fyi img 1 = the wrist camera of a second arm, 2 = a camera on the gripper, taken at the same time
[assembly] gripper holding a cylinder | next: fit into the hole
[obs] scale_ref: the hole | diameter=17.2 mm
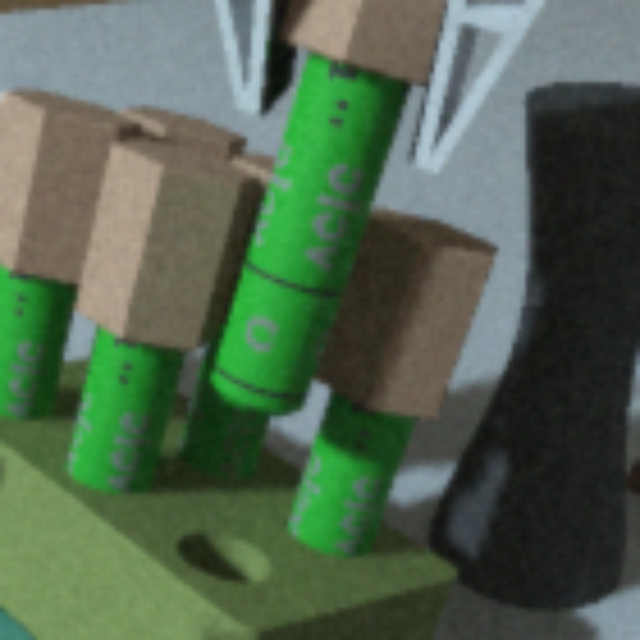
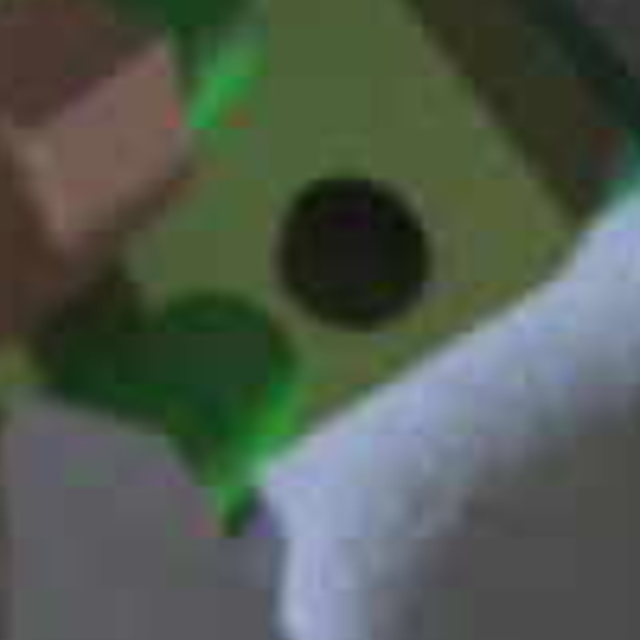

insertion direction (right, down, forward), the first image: [-0.26, 0.88, 0.40]
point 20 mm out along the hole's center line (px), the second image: (292, 325)
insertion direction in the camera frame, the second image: [0.39, -0.39, 0.83]
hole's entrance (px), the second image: (349, 254)
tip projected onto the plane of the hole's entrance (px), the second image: (308, 265)
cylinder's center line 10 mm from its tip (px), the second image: (188, 407)
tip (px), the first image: (255, 400)
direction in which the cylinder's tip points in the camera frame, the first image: [-0.28, 0.87, 0.40]
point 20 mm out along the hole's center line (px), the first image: (254, 453)
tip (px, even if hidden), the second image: (223, 366)
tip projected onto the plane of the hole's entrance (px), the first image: (213, 543)
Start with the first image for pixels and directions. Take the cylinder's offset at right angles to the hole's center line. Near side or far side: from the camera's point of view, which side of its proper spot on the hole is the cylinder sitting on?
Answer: Far side
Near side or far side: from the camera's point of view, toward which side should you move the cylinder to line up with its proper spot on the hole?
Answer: Near side
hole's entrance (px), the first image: (223, 556)
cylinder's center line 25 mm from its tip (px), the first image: (300, 259)
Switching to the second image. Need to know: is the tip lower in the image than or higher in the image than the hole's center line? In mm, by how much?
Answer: 2 mm lower
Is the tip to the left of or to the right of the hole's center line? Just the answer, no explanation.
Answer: left
